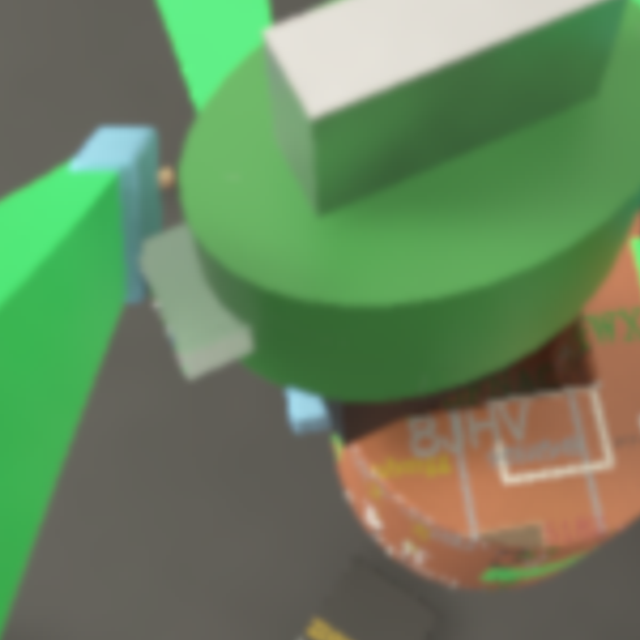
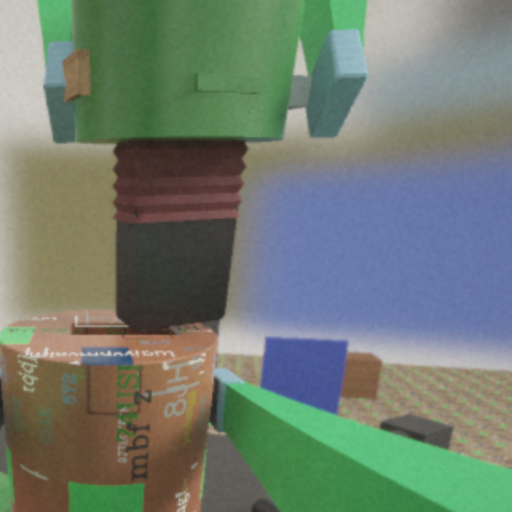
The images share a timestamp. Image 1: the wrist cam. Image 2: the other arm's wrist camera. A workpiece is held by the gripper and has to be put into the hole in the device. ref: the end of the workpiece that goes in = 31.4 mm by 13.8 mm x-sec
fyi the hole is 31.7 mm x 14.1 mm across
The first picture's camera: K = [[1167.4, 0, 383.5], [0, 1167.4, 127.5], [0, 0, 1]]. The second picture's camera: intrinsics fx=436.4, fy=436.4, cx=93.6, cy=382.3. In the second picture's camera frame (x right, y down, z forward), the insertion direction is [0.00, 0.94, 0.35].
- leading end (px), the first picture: (410, 371)
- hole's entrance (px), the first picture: (493, 358)
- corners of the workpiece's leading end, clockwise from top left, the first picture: (311, 376), (470, 301), (509, 367), (346, 447)
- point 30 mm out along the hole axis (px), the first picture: (514, 302)
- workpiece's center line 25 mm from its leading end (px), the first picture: (417, 311)
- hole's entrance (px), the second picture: (124, 328)
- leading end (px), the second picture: (169, 319)
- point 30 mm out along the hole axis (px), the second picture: (126, 228)
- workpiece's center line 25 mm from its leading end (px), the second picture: (174, 236)
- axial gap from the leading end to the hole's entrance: 3 mm
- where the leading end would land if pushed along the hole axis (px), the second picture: (168, 327)
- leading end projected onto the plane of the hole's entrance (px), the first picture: (410, 376)
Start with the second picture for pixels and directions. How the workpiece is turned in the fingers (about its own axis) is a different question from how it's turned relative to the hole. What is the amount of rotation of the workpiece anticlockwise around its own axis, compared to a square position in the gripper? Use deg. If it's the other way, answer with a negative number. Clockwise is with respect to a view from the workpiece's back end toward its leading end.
25
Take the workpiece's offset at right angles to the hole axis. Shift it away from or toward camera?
Toward
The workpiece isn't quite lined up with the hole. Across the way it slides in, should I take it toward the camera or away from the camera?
toward
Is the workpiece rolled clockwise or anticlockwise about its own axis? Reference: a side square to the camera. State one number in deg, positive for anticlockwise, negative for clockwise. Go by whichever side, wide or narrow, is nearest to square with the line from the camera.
30
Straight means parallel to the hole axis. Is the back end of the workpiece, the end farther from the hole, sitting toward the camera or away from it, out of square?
Toward the camera
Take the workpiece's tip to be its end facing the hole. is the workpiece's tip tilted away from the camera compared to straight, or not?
yes
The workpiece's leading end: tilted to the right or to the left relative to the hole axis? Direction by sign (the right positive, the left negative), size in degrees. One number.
0
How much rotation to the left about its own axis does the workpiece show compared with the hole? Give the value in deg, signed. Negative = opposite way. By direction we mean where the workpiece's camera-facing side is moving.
-18
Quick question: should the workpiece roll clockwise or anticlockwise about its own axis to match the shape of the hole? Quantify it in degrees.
18 degrees clockwise
